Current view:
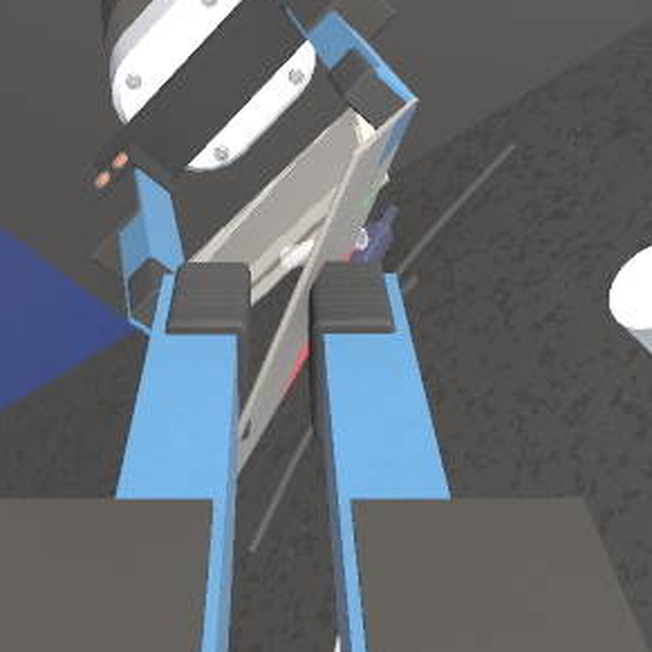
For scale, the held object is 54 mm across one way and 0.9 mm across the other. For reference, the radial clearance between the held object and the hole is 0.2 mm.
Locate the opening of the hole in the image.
x=272, y=267
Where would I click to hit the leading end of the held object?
x=359, y=229
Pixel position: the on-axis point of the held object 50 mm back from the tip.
x=316, y=292
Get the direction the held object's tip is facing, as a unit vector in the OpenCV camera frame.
[0.23, -0.13, 0.97]
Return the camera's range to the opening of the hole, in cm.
22.5 cm
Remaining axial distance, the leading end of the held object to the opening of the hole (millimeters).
12.3 mm
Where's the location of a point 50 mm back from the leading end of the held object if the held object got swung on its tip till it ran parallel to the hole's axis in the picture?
x=384, y=363
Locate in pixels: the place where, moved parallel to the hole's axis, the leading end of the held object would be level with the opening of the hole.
x=354, y=204
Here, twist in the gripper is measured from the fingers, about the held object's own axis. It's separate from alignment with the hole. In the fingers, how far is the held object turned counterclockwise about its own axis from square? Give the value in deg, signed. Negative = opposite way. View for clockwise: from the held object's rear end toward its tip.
-23.0
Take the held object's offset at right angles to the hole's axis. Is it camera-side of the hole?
Yes.
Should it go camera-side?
No.
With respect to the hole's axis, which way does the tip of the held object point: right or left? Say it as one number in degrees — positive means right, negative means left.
+10.4
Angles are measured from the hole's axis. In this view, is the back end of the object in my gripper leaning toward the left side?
Yes
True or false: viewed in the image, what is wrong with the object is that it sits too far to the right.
True
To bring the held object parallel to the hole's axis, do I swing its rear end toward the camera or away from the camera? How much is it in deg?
Away, 13.2°
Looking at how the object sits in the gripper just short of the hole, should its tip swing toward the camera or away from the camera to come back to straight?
Its tip should swing 13.2° toward the camera.
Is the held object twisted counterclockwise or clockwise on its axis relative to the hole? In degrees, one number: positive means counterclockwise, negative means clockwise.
+23.3
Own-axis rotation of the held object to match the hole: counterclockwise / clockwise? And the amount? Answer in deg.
Clockwise, 23.3°
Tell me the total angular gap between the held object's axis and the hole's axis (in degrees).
16.8°
